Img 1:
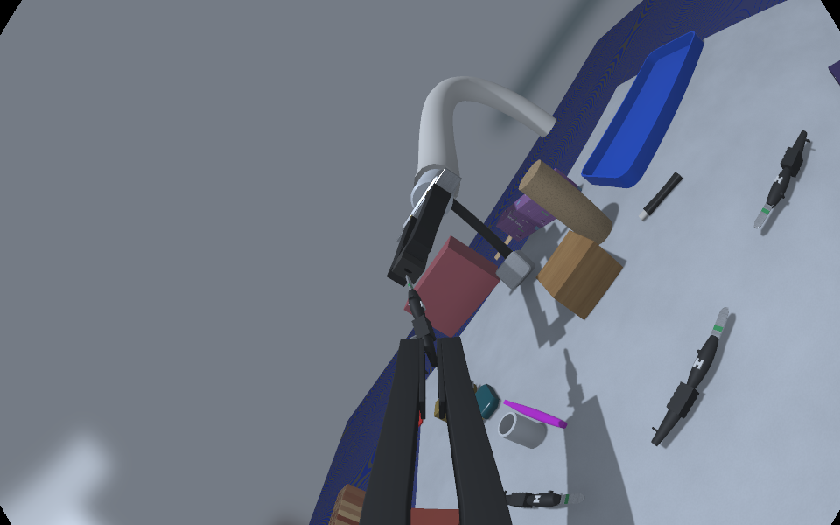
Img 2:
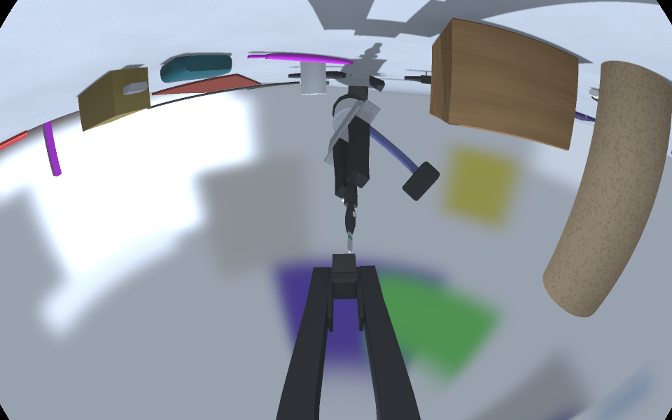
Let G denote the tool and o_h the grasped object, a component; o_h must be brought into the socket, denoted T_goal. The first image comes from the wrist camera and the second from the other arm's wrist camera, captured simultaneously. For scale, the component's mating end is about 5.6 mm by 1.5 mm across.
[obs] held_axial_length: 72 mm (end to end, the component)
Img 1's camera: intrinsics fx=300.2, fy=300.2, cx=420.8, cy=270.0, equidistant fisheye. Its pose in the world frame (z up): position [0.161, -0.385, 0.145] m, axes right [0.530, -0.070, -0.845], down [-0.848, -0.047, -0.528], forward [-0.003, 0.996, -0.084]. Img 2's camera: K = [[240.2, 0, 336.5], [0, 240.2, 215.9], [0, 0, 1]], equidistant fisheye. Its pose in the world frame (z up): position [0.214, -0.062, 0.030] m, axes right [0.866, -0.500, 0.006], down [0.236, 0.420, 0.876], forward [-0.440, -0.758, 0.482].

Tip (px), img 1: [407, 276]
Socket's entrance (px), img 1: [407, 271]
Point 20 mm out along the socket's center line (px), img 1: [402, 286]
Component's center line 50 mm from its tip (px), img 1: [424, 333]
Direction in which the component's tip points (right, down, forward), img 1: [-0.23, -0.61, 0.76]
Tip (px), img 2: [349, 251]
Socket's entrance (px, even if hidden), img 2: [344, 263]
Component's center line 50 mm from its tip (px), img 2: [350, 197]
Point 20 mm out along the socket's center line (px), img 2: [343, 244]
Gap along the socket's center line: 12.4 mm
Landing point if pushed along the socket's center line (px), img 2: [350, 263]
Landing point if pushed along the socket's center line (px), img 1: [410, 266]

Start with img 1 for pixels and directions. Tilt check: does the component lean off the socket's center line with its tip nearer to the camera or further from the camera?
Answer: Nearer

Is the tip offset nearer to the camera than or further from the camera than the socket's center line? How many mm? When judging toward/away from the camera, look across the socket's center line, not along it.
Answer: Nearer, 4.1 mm

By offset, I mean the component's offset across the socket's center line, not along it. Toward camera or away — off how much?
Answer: 4.1 mm toward the camera.

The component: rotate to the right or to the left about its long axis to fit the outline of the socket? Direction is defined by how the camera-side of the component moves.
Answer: Left

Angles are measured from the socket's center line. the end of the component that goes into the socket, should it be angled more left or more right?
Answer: right

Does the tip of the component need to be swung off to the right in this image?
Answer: Yes.

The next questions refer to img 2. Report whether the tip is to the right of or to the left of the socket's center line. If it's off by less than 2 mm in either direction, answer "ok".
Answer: Right

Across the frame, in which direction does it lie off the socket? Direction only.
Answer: right
